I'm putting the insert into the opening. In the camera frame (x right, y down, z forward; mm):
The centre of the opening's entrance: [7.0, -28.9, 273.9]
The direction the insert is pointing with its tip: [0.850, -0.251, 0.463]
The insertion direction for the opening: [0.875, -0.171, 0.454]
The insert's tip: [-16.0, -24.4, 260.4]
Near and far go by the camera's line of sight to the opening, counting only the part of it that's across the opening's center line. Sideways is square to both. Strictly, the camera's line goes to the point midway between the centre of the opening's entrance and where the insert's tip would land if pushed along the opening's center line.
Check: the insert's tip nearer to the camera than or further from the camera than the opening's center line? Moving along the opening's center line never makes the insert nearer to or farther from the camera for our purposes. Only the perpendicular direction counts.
nearer
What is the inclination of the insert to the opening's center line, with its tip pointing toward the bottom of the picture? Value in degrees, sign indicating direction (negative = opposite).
-5
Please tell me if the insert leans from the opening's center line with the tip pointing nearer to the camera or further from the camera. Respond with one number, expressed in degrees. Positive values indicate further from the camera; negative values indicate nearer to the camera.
1
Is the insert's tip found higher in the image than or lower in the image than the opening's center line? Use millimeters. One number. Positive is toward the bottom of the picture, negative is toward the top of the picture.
-0.1
